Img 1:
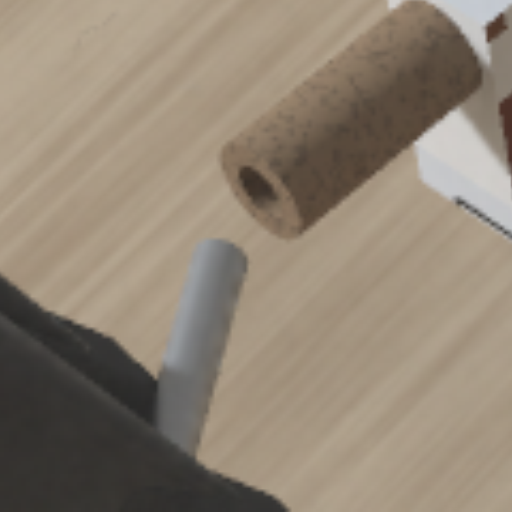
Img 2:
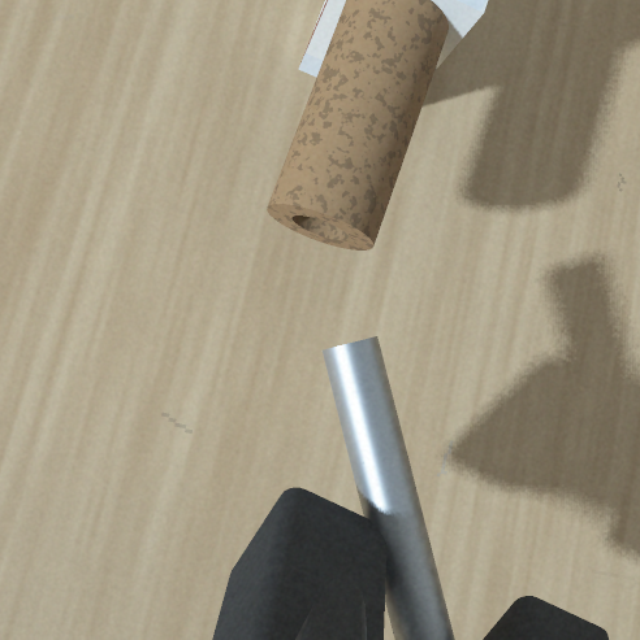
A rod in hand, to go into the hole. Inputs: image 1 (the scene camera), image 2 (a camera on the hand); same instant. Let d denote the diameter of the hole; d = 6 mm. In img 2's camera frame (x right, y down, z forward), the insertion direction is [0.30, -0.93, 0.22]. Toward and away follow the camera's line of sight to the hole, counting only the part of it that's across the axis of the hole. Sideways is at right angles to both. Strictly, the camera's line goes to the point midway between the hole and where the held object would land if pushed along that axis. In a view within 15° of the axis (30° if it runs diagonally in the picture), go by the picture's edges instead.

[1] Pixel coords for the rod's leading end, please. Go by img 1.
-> (220, 258)

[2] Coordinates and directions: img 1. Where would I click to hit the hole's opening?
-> (260, 191)

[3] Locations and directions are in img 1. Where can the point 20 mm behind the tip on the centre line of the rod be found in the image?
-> (175, 422)

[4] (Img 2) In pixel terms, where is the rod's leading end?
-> (349, 343)

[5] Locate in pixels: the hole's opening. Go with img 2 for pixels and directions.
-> (320, 228)

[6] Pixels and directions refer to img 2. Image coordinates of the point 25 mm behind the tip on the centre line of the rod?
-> (415, 602)

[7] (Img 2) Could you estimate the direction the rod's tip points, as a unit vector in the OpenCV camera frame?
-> [-0.25, -0.97, 0.05]

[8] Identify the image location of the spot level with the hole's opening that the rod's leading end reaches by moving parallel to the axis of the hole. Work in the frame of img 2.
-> (384, 243)

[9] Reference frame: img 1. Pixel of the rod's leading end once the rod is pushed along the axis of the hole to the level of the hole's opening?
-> (297, 195)

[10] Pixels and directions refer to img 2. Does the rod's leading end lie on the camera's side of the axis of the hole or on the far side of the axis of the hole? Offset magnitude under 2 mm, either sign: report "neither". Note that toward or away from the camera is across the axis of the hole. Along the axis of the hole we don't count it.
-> Camera's side

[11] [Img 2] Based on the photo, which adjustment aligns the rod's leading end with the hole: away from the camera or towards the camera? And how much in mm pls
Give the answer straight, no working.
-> Away, 2.7 mm

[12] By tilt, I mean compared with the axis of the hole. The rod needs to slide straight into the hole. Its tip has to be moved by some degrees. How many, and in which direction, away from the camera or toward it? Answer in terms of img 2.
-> 6 degrees, away from the camera.

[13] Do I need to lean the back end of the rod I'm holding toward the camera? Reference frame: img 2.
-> Yes.
